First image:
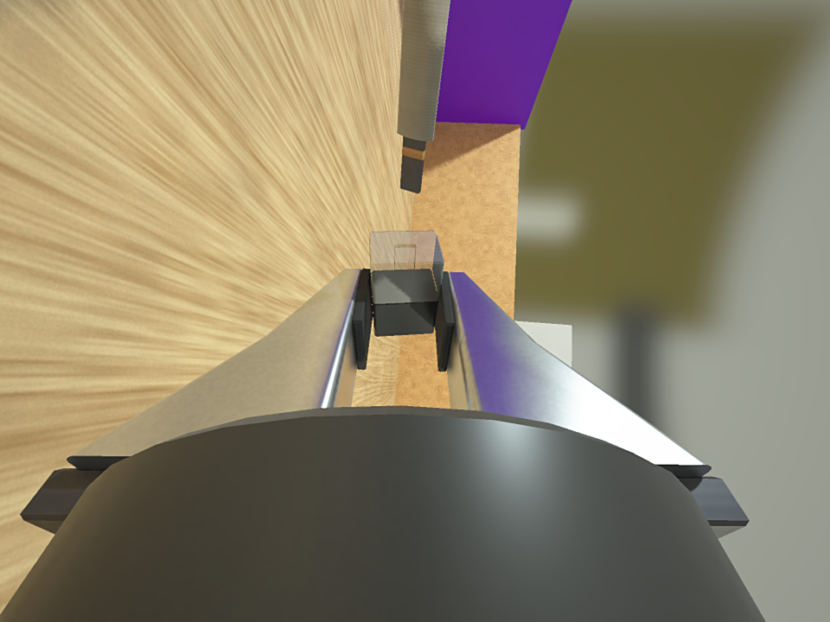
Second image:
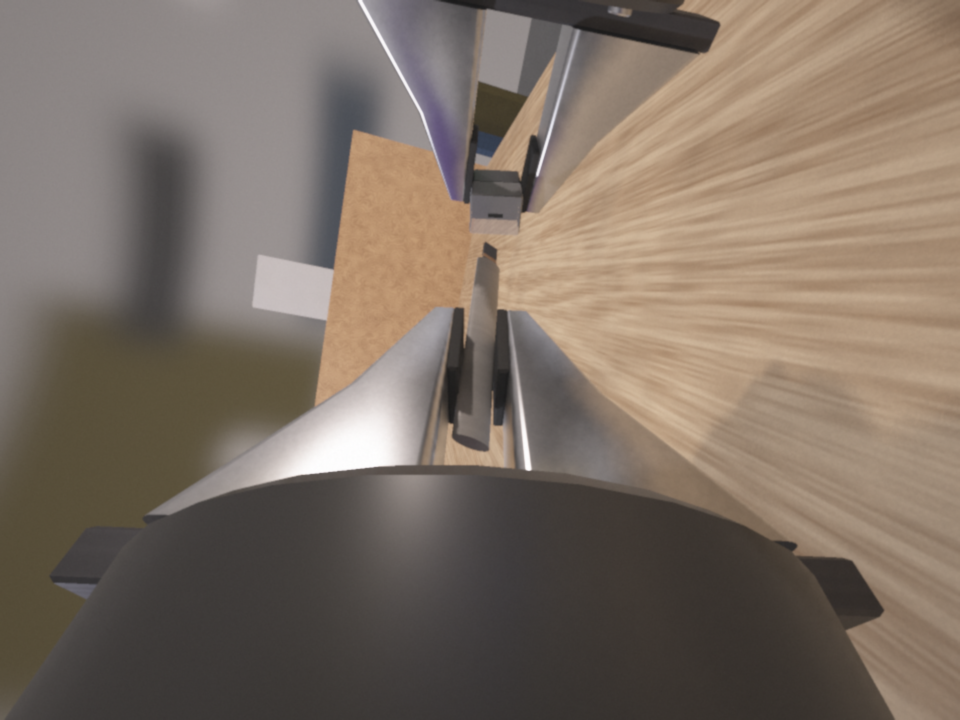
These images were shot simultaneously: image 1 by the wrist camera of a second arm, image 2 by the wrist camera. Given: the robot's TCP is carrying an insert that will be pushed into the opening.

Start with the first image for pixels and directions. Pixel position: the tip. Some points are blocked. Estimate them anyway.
(410, 190)
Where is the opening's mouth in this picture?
(405, 245)
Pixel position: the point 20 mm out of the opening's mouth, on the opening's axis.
(409, 151)
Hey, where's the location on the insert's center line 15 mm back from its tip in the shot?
(417, 108)
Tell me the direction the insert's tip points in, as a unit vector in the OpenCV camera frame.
[-0.09, 0.70, 0.70]
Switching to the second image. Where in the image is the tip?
(490, 246)
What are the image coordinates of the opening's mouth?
(495, 215)
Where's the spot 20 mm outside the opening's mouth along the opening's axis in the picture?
(495, 245)
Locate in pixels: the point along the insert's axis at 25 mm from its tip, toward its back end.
(485, 295)
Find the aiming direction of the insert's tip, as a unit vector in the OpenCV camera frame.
[0.07, -0.69, 0.72]
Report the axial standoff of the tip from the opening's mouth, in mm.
10.2
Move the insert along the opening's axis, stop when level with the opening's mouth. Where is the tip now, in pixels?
(490, 231)
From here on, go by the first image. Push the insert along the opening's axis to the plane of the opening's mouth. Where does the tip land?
(408, 232)
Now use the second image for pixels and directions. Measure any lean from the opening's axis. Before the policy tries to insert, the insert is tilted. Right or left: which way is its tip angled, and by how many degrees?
Right, 2 degrees
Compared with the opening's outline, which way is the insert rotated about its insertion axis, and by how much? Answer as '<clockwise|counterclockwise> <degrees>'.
clockwise 31
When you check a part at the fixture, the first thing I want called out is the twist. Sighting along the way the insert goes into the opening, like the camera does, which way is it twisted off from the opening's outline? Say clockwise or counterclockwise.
clockwise
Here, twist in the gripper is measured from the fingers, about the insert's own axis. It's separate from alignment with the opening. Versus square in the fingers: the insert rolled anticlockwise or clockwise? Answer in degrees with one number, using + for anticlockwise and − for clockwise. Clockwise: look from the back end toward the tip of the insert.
-31
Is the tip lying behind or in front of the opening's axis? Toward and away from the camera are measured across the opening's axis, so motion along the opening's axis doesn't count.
behind
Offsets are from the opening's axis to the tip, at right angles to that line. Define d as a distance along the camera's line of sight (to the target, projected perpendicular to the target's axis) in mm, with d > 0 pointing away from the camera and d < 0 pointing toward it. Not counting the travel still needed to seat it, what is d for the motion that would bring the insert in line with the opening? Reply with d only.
-5.0
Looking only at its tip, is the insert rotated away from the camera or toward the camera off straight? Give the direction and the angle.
Toward the camera, 2°
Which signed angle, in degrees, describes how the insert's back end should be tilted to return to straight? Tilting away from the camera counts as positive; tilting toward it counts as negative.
-2°
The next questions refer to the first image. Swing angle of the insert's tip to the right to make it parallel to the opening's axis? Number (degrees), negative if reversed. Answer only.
2
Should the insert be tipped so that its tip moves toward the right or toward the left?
Its tip should move toward the right.
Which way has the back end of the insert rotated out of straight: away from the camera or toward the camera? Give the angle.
Away from the camera, 2°
